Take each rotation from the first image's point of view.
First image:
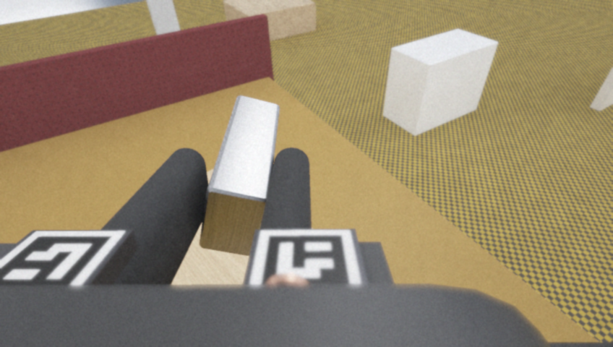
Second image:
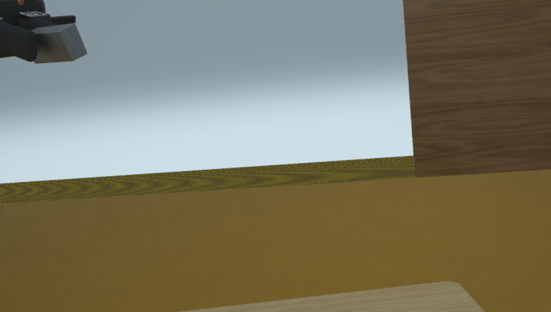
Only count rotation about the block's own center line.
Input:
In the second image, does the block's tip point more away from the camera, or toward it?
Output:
toward

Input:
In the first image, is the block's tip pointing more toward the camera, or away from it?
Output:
away

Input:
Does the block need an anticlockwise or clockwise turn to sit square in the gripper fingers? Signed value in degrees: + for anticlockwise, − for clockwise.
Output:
16

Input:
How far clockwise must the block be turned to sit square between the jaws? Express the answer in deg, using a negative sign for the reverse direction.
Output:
-16
